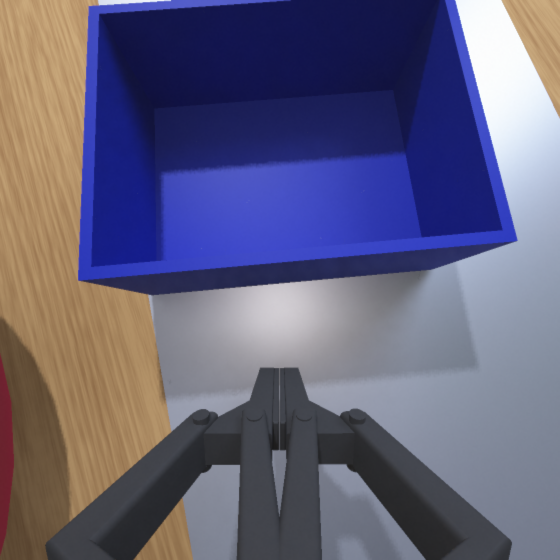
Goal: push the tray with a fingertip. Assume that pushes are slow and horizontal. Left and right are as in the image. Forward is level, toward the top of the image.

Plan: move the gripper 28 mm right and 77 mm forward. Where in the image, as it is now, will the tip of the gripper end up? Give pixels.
(340, 203)

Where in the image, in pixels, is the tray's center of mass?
(283, 165)

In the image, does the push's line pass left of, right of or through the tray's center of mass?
Right of it

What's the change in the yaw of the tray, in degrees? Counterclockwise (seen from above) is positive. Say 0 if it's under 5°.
18

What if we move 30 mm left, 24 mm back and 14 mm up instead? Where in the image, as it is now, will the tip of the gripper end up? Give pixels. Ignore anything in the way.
(189, 461)

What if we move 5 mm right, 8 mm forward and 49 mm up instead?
(301, 390)

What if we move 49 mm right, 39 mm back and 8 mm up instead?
(416, 501)
